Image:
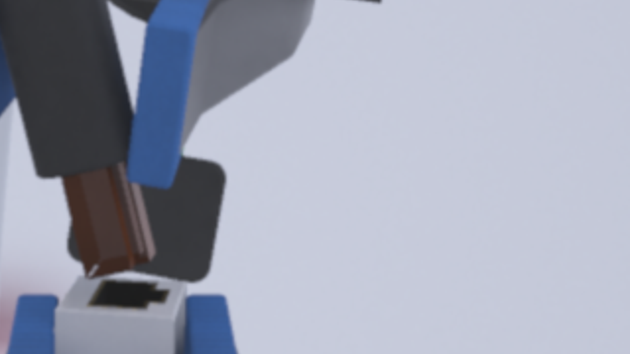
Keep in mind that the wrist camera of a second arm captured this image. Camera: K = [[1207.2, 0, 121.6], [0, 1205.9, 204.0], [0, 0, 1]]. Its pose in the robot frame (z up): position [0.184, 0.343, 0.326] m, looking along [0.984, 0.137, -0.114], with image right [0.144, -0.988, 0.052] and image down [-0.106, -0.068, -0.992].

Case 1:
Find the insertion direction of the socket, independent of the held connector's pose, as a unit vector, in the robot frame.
[0.12, -0.02, -0.99]
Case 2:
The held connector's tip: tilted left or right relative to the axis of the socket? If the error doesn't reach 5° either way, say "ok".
right
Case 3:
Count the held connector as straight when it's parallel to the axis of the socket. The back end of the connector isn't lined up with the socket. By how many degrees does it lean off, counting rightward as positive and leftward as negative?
-15°
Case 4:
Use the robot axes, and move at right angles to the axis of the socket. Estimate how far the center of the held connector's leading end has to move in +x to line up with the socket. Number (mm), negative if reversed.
+4.4
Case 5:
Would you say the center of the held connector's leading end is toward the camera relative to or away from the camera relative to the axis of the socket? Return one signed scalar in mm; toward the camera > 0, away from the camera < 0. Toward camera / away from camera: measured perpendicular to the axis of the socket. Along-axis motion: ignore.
+4.3
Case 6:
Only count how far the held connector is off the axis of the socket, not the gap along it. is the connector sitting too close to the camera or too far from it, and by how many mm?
too close to the camera, 4.3 mm
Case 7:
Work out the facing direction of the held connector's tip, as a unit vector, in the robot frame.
[0.10, -0.27, -0.96]
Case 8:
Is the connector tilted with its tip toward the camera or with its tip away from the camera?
It's tilted 3° with its tip toward the camera.
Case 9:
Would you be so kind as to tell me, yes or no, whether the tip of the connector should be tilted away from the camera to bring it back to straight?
Yes
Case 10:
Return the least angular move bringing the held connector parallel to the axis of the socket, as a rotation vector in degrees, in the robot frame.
[15, -1, 2]
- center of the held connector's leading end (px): (116, 265)
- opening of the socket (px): (123, 294)
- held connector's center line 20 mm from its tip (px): (82, 129)
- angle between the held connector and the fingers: 80°
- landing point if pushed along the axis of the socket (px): (115, 302)
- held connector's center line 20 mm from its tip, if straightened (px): (118, 126)
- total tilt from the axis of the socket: 15°
